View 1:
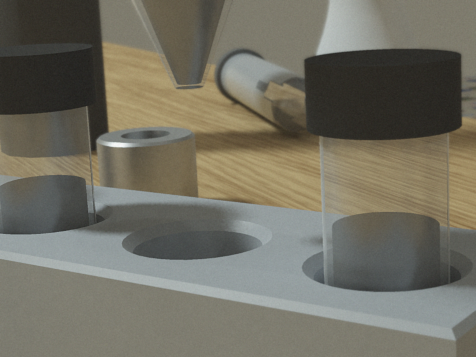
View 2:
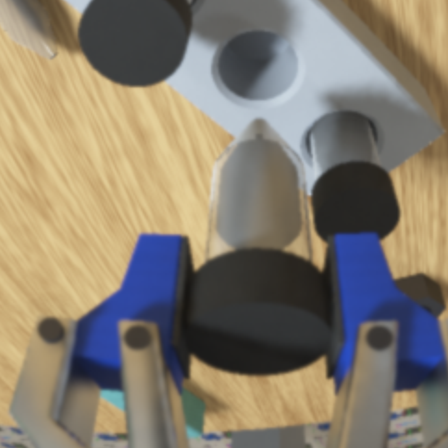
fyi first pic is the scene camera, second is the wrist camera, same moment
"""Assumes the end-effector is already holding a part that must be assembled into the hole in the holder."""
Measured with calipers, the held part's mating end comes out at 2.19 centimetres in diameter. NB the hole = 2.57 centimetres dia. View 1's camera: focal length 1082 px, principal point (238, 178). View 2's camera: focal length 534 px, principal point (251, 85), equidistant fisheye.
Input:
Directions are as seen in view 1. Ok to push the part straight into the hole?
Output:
Yes. It's lined up and straight, so guide it straight in.
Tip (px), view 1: (189, 87)
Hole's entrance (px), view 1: (197, 238)
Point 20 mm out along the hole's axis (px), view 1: (191, 138)
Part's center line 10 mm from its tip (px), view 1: (186, 35)
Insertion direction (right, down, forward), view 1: [0.05, 0.98, 0.21]
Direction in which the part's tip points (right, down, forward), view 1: [0.05, 0.98, 0.21]
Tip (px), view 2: (259, 126)
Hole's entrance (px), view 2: (258, 70)
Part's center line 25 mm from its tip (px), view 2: (258, 190)
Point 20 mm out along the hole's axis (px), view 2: (258, 105)
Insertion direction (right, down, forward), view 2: [0.01, -0.53, 0.85]
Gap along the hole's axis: 29.9 mm
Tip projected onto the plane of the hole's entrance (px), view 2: (259, 69)
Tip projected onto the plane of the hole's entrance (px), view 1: (198, 237)
